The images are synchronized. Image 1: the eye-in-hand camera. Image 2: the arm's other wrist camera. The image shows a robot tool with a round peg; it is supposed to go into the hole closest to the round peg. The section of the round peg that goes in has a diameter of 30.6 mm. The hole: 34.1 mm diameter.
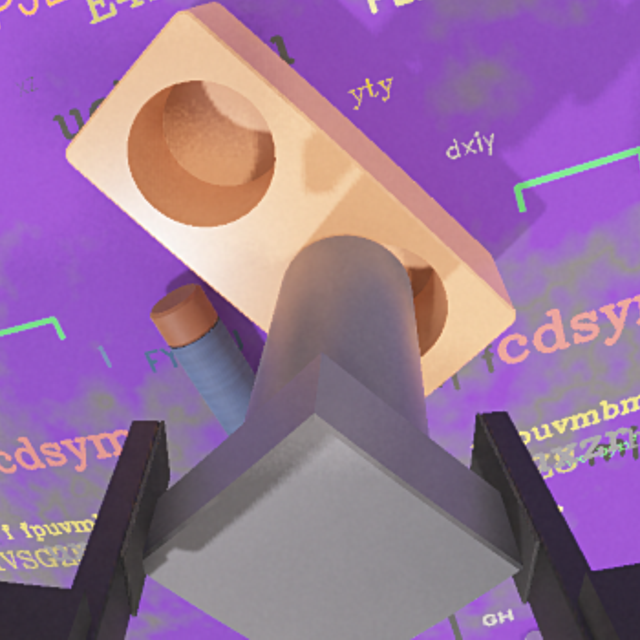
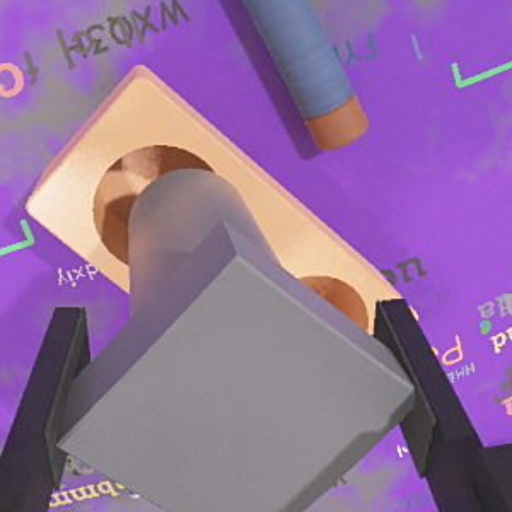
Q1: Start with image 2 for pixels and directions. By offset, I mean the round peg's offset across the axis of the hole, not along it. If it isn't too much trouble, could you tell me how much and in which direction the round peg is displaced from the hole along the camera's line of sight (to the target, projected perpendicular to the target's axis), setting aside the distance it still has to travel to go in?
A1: 5 mm away from the camera
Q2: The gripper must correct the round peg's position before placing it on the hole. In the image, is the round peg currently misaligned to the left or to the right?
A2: To the right
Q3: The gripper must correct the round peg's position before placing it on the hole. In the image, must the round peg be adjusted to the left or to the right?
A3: To the left
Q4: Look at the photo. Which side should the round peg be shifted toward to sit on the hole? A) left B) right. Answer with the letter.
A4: A
